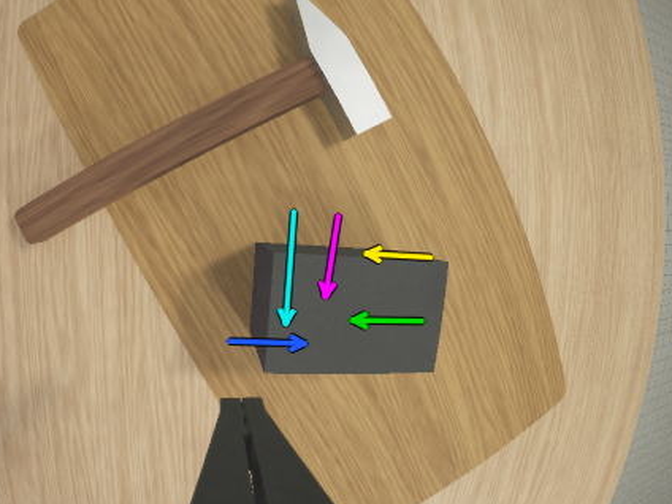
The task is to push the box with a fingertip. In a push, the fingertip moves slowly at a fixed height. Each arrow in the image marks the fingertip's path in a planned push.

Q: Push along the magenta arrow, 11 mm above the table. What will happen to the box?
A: It slides along with almost no turn.
